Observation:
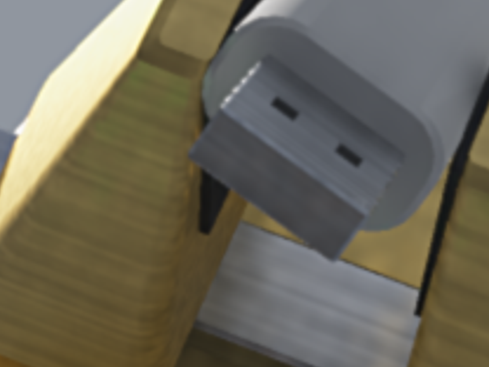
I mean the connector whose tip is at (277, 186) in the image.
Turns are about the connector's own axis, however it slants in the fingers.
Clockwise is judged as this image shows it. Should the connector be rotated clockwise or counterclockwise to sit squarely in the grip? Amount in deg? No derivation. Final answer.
17° counterclockwise
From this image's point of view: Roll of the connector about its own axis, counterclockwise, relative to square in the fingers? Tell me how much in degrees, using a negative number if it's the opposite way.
-17
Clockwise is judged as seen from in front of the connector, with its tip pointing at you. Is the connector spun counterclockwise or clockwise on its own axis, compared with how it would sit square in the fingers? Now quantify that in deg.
17° clockwise
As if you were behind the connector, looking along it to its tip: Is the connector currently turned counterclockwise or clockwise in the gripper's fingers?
Counterclockwise
